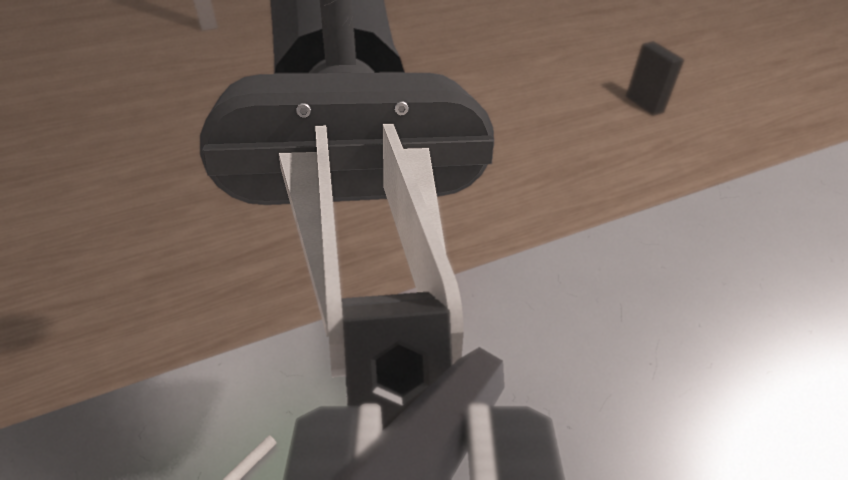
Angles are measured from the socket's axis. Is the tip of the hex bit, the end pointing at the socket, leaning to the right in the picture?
Yes
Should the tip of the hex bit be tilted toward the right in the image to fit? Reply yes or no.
no
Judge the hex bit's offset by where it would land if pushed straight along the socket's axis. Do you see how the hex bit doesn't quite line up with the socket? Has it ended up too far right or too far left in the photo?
It's ended up too far right.
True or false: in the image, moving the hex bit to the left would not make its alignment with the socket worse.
True
